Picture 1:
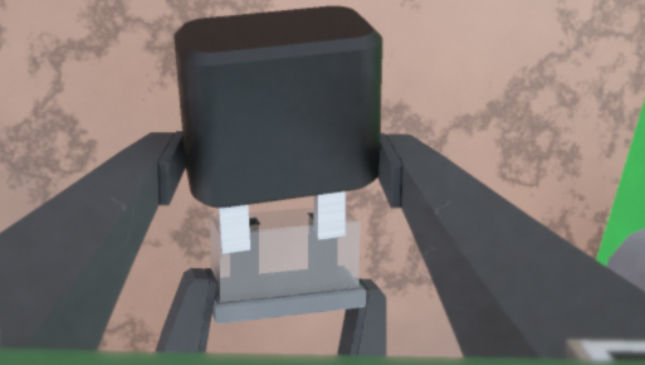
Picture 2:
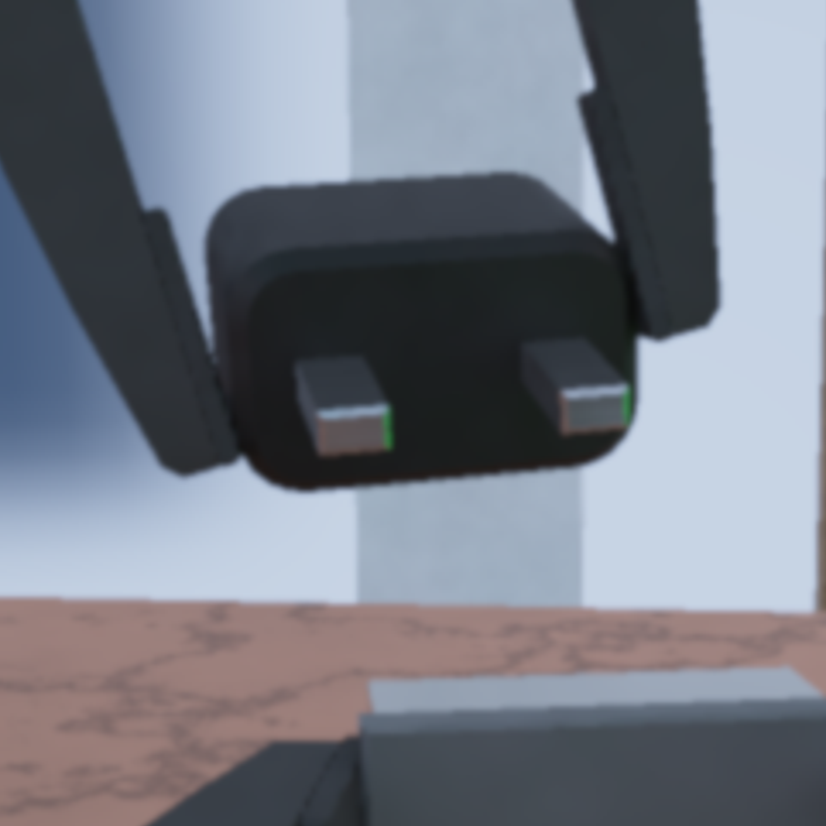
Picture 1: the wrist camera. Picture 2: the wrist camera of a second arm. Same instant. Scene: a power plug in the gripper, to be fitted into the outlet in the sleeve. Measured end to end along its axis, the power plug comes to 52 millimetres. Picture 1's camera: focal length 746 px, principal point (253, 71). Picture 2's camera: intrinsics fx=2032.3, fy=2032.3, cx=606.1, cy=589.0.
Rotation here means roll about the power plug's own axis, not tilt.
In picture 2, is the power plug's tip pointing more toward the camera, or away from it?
Toward
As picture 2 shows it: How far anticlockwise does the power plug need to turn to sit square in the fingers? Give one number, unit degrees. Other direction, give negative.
12
